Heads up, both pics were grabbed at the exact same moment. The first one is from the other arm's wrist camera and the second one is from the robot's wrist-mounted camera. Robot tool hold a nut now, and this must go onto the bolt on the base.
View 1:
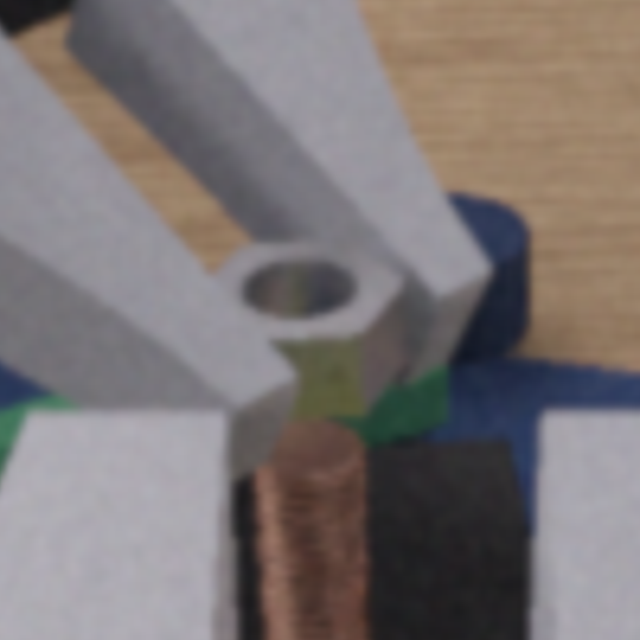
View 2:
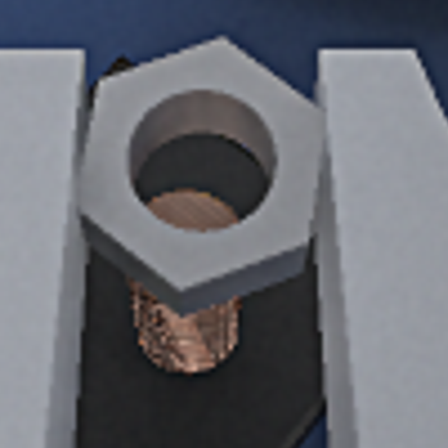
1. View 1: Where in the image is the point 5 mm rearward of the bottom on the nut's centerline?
(300, 322)

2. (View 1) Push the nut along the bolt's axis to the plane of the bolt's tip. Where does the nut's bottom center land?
(306, 458)

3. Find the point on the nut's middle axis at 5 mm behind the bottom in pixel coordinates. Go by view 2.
(201, 176)

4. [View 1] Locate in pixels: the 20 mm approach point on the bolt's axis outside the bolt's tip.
(300, 256)

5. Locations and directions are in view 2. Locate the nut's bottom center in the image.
(201, 197)

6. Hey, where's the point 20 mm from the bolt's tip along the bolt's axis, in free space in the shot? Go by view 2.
(182, 165)

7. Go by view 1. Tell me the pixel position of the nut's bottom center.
(303, 371)

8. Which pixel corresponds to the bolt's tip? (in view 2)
(185, 247)

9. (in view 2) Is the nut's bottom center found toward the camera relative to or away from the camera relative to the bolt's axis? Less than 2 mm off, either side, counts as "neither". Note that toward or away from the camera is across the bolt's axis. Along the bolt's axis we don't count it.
neither

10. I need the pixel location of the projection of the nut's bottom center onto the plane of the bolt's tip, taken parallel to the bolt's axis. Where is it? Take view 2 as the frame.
(201, 233)

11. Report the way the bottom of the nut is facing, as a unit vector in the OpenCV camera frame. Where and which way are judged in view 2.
[0.00, 0.35, 0.94]

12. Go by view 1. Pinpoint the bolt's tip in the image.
(308, 447)

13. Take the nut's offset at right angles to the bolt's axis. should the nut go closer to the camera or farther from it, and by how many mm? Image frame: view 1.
farther from the camera, 1.7 mm

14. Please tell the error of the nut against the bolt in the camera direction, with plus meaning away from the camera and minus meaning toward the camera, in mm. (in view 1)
-1.7 mm
